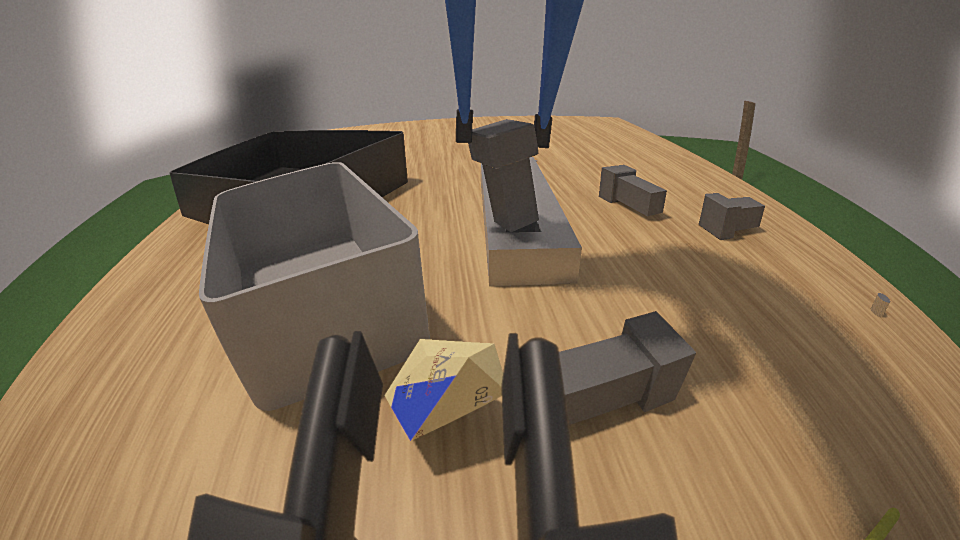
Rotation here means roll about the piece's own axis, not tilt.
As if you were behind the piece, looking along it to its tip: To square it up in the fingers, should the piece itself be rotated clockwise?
yes

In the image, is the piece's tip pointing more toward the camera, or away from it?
away
